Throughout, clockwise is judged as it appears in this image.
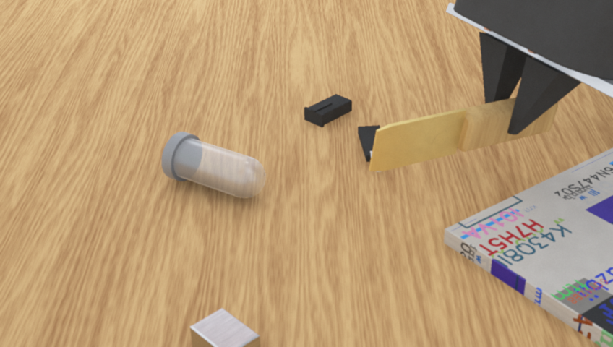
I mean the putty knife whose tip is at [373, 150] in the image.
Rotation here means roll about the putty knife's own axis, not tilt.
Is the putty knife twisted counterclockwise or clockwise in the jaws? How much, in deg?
clockwise, 6.4°
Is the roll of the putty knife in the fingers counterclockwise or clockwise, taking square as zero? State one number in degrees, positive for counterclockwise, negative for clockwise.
-6.4
